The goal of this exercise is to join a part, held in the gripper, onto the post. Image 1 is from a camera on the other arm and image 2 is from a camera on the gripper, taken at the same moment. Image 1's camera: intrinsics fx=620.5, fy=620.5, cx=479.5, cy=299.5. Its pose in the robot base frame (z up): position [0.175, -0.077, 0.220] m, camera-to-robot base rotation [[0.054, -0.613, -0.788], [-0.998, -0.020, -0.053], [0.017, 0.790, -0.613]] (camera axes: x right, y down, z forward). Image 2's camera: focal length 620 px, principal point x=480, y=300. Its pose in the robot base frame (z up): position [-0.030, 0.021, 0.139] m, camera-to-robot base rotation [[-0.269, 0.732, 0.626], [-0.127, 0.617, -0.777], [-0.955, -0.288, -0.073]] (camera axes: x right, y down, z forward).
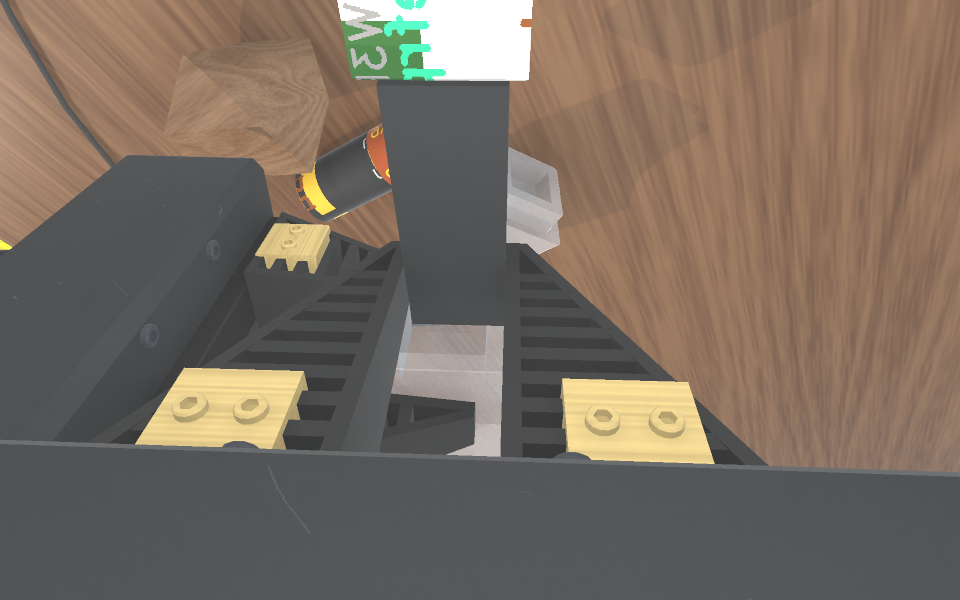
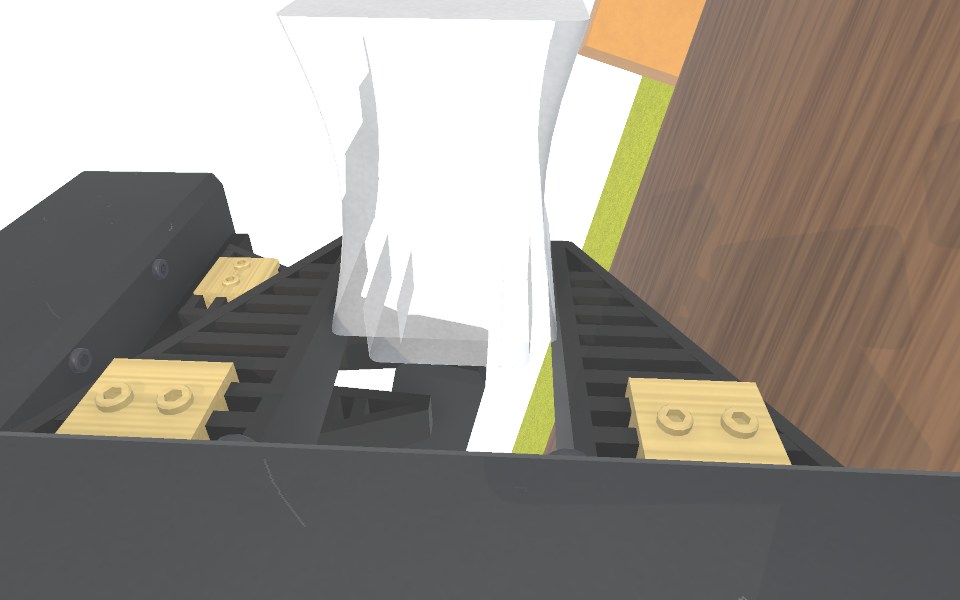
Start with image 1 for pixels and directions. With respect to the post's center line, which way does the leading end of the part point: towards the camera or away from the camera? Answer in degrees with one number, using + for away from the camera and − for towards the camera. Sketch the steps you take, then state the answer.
Leading end at x=445, y=326
20 mm back along its center line: x=447, y=387
If it were straight, that would be at x=449, y=375
The difference has a component of 12.8 px towards the camera
At about 3.2 px/mm, that's 12.8 / 3.2 = 4.0 mm
Its tail end leans asin(4.0 / 20) = 12° that way, so its leading end points away from the camera
Answer: 12

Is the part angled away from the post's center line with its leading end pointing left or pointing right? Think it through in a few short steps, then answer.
Leading end at x=445, y=326
20 mm back along its center line: x=447, y=387
If it were straight, that would be at x=449, y=375
The difference has a component of 3.1 px left
At about 3.87 px/mm, that's 3.1 / 3.87 = 0.8 mm
Its tail end leans asin(0.8 / 20) = 2° that way, so its leading end points right
Answer: Right

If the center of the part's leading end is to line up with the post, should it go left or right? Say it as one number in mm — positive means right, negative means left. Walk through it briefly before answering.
Leading end at x=445, y=326, post at x=461, y=297
Gap along the axis ≈ 10.7 mm
Pushed straight on, it lands at x=442, y=296
Its miss has a component of 18.8 px left
Scale that way ≈ 4.46 px/mm
Offset = 18.8 / 4.46 = 4.2 mm
Answer: 4.2

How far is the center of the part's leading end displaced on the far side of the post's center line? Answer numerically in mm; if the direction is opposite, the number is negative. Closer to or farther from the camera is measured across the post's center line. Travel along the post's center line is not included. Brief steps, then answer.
Image 1: leading end at x=445, y=326, post at x=461, y=297
Image 2: leading end at x=454, y=316, post at x=446, y=341
Let g be the gap along the axis, d the offset away from image 1's camera, and s the offset to the right in image 1
s ≈ -4.2 mm
In image 1 it looks 6.7 mm out along the axis: 0.67 g - 0.74 d - 0.02 s = 6.7
In image 2 it looks 0.4 mm across the axis (right is positive): 1.0 d + 0.07 s = 0.4
Solving: g = 10.6 mm, d = 0.7 mm
Answer: 0.7

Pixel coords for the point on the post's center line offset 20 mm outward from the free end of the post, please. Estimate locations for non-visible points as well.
x=464, y=351

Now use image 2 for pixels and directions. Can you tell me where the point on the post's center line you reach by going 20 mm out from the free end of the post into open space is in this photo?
x=463, y=268

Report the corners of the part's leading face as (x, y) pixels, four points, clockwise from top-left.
x=393, y=273, x=527, y=277, x=529, y=369, x=367, y=362

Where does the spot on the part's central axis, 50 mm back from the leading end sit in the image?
x=448, y=69

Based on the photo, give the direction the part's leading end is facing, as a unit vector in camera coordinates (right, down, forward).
[0.00, 0.81, 0.59]

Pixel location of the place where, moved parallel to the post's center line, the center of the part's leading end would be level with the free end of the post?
x=445, y=354

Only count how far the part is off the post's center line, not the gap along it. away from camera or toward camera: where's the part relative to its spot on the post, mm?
toward camera, 4.3 mm

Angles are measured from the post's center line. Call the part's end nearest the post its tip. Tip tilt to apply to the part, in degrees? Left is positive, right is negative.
+12°

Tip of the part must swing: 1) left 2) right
1
